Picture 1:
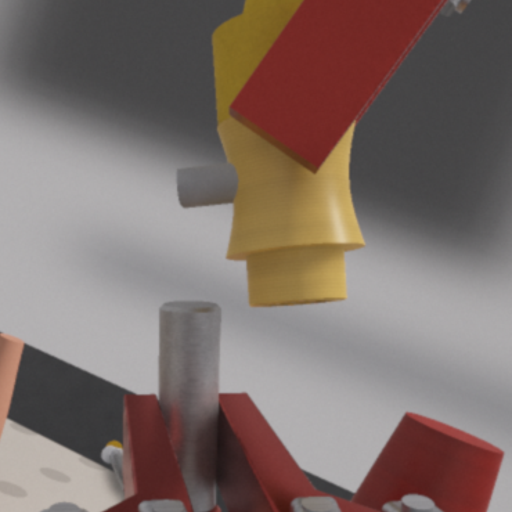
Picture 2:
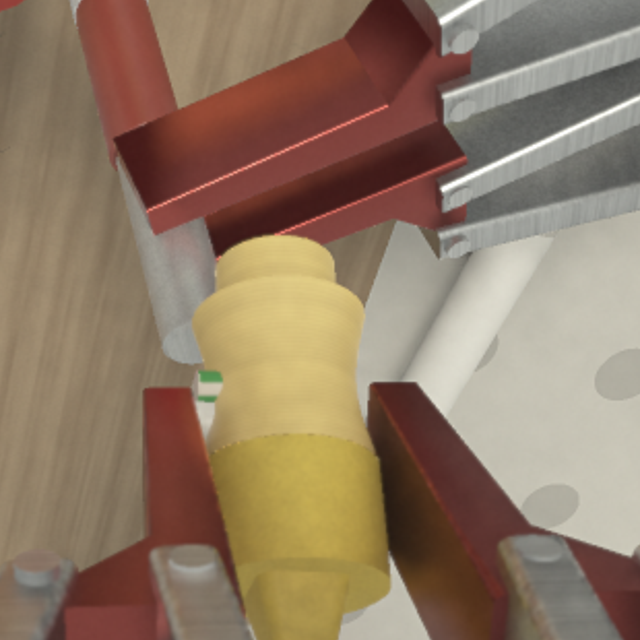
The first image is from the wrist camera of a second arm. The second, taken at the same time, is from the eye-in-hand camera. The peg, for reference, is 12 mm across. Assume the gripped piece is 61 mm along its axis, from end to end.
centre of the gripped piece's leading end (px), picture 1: (297, 303)
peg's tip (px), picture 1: (190, 304)
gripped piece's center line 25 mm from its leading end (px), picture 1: (288, 164)
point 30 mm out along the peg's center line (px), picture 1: (193, 145)
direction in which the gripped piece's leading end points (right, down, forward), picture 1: [0.07, 1.00, 0.02]
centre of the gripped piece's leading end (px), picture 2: (274, 267)
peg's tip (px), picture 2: (200, 344)
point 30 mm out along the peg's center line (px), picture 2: (245, 510)
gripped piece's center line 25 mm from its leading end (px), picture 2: (284, 421)
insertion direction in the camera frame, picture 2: [-0.19, -0.82, 0.55]
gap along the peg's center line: 1.8 mm
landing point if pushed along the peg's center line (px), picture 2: (271, 258)
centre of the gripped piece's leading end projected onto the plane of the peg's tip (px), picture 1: (296, 313)

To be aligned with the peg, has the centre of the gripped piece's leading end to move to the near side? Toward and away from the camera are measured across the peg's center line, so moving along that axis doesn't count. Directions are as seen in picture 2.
no

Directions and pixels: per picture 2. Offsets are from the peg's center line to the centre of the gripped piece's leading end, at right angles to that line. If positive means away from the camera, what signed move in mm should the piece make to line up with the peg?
+16.7 mm

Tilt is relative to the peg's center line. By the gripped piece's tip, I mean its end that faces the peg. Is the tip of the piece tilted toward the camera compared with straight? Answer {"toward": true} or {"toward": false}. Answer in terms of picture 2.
{"toward": true}

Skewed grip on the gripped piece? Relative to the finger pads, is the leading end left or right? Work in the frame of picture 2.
right

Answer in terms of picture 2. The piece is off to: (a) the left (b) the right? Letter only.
b

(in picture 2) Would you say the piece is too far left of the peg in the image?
No

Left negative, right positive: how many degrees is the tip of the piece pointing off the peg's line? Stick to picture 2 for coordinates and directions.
12°

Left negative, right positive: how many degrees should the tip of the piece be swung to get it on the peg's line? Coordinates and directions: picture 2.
-12°

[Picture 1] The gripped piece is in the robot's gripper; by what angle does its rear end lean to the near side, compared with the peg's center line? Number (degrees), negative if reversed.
-10

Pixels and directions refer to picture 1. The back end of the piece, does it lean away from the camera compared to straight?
Yes

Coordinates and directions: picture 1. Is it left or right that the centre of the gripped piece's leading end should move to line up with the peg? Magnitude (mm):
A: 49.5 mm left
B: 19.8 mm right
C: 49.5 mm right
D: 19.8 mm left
D

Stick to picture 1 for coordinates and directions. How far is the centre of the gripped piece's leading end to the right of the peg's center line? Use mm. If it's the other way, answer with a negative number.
19.8
